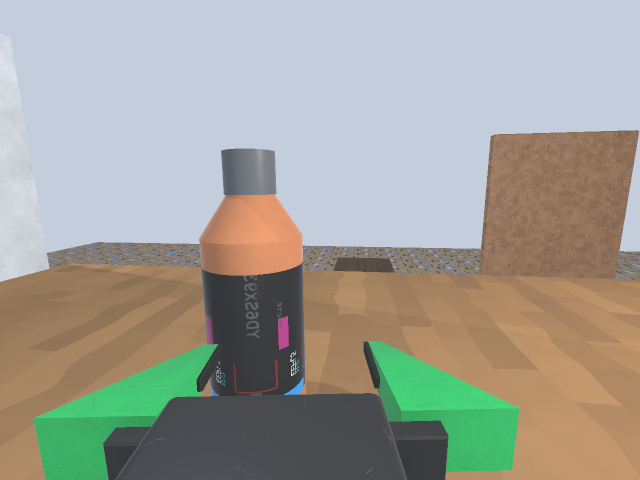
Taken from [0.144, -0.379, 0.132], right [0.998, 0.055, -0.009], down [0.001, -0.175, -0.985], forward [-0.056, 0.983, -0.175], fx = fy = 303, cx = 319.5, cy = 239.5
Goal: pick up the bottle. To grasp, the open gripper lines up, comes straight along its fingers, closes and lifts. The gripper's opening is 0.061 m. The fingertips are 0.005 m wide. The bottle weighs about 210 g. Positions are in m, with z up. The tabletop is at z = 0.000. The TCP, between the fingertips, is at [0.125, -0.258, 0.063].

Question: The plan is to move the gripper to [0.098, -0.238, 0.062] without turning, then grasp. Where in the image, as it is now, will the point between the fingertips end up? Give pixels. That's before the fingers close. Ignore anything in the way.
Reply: [244, 327]

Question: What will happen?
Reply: A finger catches its edge, and pushes it aside.
